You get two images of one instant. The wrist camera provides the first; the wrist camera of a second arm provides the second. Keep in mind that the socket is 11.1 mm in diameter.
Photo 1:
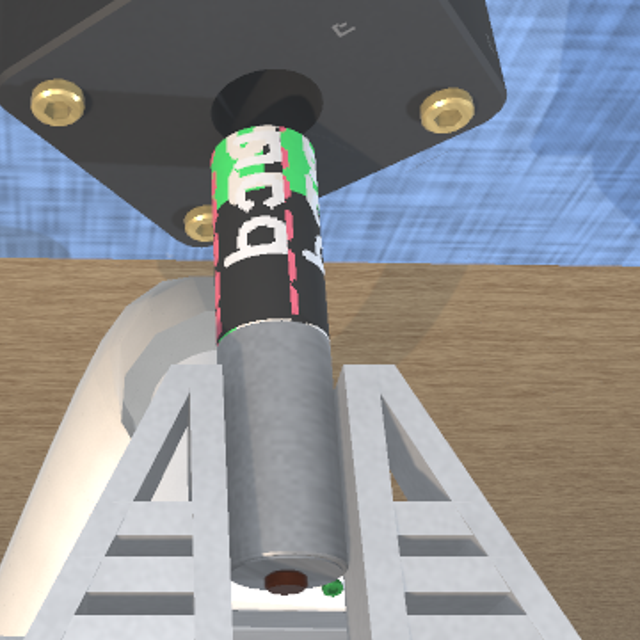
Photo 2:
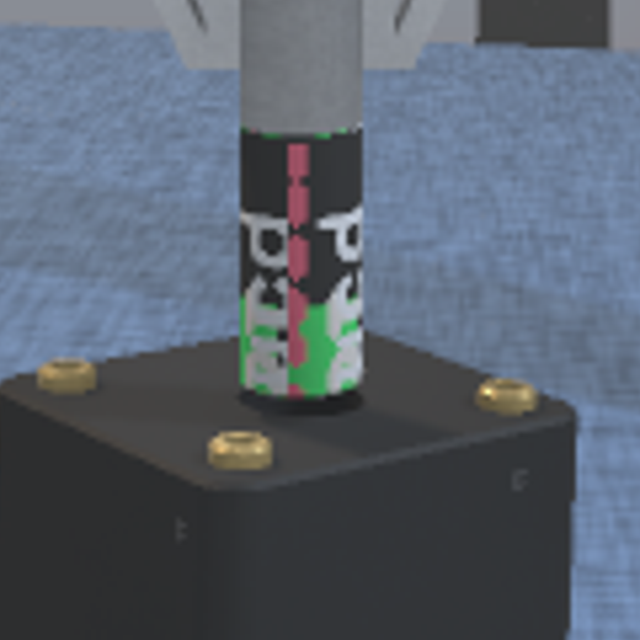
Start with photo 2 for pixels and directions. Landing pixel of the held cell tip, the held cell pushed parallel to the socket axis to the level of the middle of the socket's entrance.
[299, 411]
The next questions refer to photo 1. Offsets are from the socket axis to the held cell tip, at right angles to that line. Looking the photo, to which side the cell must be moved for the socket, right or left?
Right
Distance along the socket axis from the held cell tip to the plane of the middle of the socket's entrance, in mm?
2.6 mm
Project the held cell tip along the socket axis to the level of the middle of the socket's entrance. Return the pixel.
[260, 137]
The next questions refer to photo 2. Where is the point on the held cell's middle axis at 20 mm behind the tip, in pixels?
[300, 148]
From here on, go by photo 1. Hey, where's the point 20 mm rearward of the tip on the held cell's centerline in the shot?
[271, 328]
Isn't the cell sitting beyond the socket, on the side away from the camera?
Yes
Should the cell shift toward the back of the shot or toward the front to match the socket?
Toward the front
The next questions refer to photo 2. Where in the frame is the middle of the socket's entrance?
[301, 398]
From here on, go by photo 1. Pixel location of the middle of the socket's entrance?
[266, 109]
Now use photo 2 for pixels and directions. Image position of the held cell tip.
[300, 382]
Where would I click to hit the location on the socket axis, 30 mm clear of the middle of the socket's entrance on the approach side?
[315, 54]
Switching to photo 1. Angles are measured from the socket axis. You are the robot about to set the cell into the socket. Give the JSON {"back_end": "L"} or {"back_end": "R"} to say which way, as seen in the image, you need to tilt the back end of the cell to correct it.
{"back_end": "R"}
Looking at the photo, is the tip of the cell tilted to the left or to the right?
To the right.
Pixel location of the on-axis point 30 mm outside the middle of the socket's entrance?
[296, 377]
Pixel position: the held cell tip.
[262, 157]
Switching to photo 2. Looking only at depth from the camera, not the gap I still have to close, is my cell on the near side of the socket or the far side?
It's on the near side.
